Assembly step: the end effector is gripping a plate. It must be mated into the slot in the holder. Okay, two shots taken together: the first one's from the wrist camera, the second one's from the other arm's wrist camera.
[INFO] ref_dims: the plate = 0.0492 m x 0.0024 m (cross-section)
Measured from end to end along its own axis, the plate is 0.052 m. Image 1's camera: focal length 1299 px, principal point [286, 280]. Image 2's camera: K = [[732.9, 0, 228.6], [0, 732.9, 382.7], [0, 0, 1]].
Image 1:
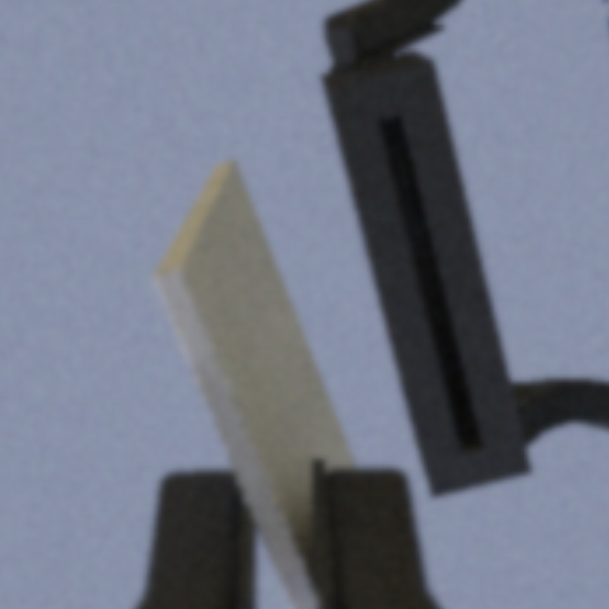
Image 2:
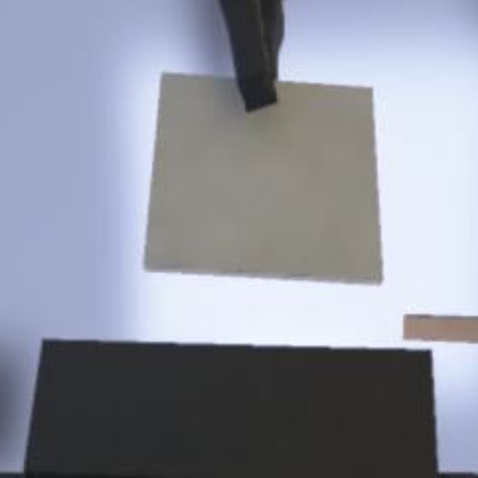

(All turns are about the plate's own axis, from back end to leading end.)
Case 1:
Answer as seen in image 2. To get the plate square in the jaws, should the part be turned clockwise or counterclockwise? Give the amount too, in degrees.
counterclockwise, 20°
